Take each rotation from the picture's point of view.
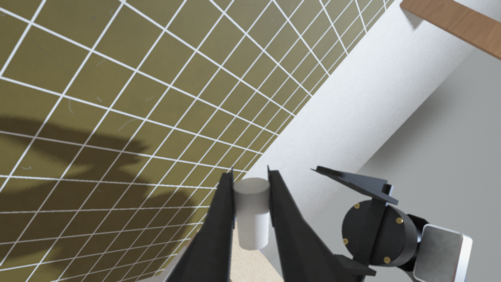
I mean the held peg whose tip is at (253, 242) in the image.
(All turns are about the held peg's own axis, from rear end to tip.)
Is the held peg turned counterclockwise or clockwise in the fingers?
Counterclockwise
